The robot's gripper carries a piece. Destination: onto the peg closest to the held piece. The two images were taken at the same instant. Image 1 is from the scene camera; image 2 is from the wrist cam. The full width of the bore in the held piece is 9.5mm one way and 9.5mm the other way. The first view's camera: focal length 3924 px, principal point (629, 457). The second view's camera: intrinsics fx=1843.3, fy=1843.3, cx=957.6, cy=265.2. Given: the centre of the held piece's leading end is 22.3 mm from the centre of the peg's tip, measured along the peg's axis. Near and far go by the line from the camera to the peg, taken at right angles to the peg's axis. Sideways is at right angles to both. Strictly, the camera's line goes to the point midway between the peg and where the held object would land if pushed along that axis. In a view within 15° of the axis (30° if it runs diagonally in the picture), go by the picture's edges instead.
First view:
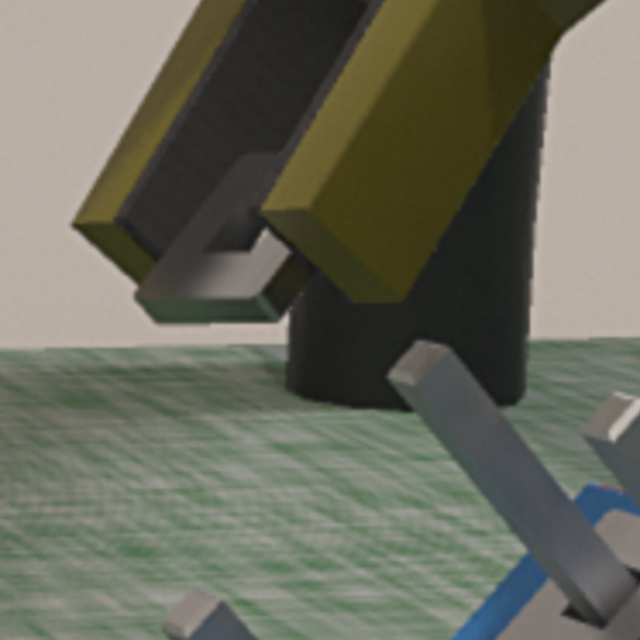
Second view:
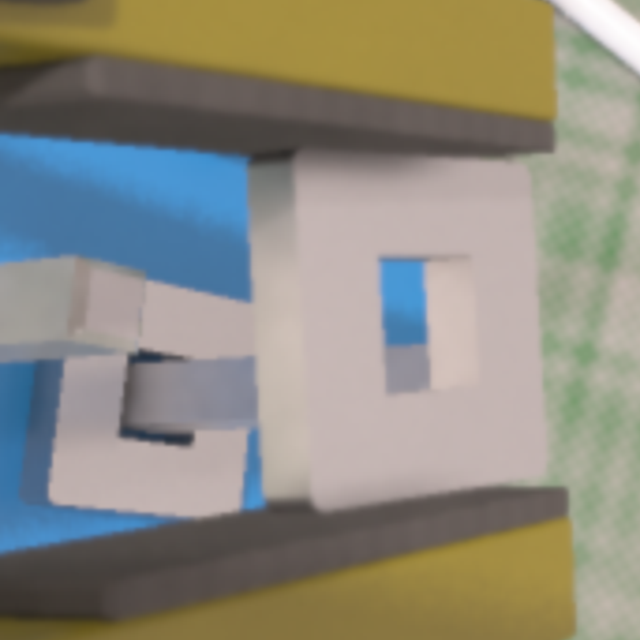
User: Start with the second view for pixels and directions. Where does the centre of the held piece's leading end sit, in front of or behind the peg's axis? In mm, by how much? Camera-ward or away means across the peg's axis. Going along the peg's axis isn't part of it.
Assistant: 4 mm behind
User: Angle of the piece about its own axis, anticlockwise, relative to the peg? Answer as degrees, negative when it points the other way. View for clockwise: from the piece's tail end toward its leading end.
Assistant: 11
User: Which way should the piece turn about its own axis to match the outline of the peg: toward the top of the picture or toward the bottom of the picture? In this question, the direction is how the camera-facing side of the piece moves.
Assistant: up
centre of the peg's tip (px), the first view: (414, 358)
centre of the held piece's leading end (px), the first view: (271, 251)
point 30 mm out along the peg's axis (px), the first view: (269, 178)
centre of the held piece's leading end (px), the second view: (381, 327)
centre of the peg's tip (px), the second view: (115, 304)
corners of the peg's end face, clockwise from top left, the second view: (92, 267), (144, 279), (137, 339), (84, 329)
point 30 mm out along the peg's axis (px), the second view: (420, 277)
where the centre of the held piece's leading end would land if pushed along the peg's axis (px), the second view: (162, 343)
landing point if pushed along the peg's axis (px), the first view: (379, 383)
